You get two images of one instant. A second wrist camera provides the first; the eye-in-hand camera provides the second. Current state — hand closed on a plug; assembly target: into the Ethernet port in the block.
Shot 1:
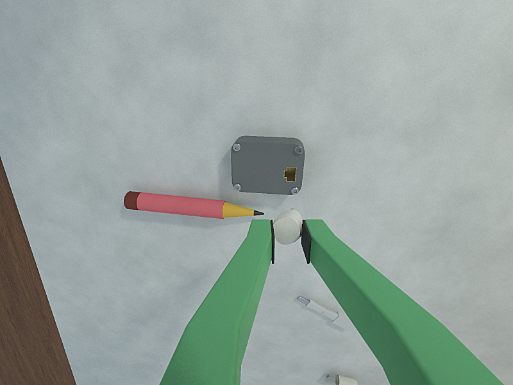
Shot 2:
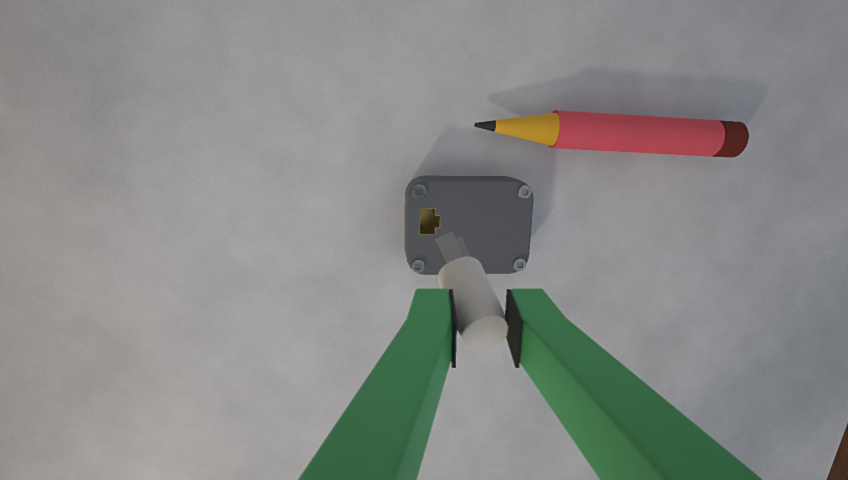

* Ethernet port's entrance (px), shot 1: (291, 174)
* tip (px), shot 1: (292, 218)
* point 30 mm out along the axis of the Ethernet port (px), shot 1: (291, 189)
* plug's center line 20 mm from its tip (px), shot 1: (289, 223)
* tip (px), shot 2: (448, 246)
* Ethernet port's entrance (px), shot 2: (427, 221)
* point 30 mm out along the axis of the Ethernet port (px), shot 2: (435, 236)
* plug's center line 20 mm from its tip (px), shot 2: (464, 284)
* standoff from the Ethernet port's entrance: 6.4 cm
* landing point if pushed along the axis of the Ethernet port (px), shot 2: (427, 212)
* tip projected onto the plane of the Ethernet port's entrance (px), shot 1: (290, 179)

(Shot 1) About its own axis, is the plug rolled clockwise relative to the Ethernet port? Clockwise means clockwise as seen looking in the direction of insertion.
no

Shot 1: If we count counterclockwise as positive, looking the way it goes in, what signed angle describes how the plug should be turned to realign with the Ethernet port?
-27°

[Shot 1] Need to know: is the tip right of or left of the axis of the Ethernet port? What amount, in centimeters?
0.0 cm

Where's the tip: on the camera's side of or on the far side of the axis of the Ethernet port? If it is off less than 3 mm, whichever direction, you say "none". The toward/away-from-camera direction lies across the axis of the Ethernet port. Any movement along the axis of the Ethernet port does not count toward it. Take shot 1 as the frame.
far side

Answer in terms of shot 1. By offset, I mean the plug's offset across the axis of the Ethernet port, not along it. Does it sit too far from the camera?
Yes.

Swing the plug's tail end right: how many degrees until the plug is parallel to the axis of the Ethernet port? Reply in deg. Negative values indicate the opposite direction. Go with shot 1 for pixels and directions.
4

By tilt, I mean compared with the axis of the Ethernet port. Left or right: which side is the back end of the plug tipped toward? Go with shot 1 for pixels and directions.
Left

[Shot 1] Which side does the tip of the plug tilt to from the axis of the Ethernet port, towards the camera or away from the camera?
away

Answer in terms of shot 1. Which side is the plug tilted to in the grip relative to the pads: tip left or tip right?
right

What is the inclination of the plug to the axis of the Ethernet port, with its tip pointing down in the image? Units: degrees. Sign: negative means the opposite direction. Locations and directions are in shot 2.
-22

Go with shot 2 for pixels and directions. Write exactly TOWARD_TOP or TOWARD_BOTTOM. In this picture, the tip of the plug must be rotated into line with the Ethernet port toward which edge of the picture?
TOWARD_BOTTOM
